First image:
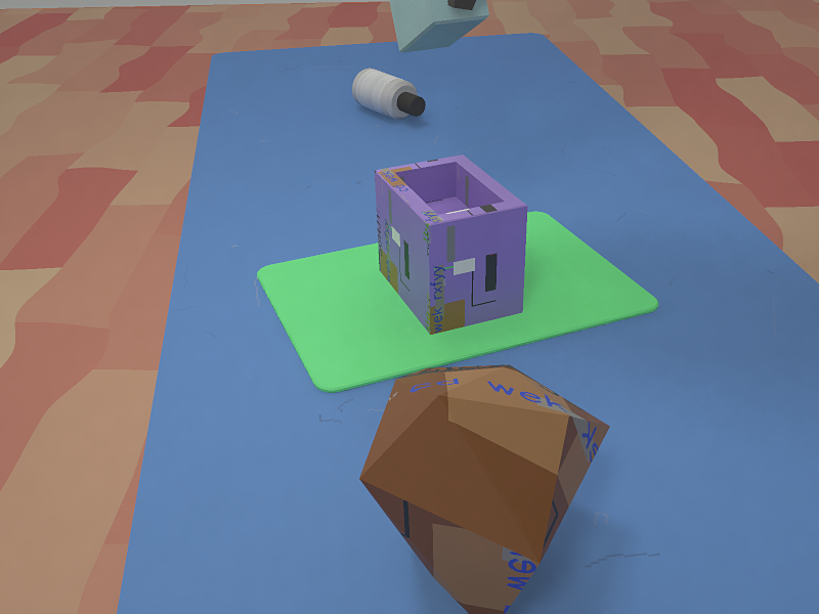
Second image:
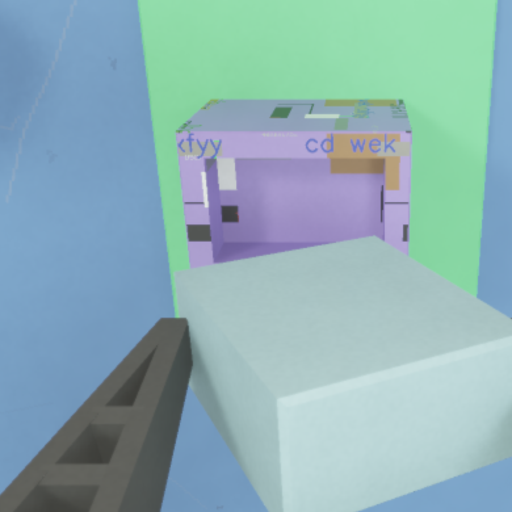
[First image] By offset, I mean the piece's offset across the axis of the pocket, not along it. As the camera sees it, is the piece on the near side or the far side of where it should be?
the far side

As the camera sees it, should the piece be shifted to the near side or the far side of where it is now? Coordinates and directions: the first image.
the near side

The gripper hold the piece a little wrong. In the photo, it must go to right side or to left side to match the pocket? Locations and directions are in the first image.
Right side

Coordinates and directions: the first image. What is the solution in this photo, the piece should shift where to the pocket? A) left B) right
B

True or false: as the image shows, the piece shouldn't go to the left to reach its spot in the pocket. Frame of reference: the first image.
True

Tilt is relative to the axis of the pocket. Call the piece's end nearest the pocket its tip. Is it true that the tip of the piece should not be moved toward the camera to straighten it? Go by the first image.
Yes

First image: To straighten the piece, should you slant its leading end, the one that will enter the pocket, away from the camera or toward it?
away

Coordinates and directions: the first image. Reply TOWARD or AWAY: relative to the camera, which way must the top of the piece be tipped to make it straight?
TOWARD

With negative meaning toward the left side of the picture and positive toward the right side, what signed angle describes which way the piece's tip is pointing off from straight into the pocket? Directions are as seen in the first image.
+11°

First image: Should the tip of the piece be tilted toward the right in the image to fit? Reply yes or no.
no

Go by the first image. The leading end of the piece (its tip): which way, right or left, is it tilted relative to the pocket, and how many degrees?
Right, 11°
